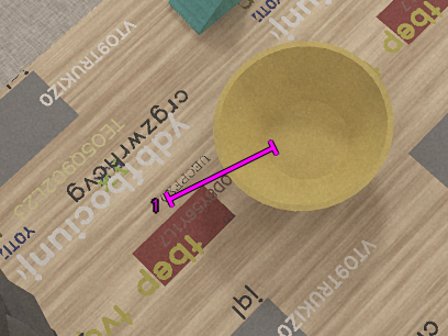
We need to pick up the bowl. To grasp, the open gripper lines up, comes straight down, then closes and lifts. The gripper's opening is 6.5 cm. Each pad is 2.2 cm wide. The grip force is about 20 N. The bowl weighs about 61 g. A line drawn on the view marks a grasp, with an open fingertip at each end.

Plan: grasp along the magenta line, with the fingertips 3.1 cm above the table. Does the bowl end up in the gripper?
No
